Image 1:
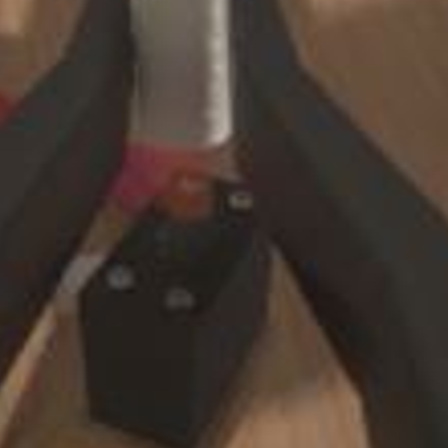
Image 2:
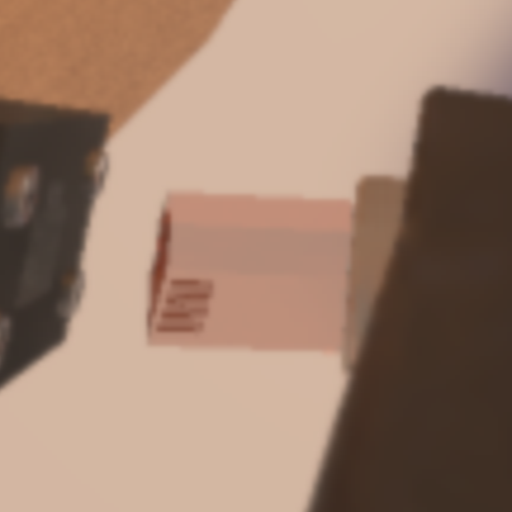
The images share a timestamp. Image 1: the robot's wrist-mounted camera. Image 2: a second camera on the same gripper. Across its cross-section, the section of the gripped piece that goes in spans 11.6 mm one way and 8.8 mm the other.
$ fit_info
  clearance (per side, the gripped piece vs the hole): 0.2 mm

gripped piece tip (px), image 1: (191, 198)
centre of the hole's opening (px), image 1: (190, 238)
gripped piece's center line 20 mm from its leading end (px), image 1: (184, 95)
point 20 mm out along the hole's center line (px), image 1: (192, 147)
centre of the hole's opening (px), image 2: (43, 254)
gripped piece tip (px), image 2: (159, 268)
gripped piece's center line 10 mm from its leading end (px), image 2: (286, 273)
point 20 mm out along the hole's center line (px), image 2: (295, 289)
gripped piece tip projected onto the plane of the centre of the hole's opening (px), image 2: (43, 252)
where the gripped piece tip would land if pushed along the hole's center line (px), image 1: (190, 237)
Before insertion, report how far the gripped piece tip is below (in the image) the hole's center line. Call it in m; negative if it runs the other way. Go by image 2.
-0.0002
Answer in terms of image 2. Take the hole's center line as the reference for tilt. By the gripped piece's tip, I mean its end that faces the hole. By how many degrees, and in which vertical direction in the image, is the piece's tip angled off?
5° down
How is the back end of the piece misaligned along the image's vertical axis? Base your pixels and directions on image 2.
Tilted up
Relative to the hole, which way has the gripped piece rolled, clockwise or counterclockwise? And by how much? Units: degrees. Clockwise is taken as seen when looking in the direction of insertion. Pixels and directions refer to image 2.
24 degrees counterclockwise
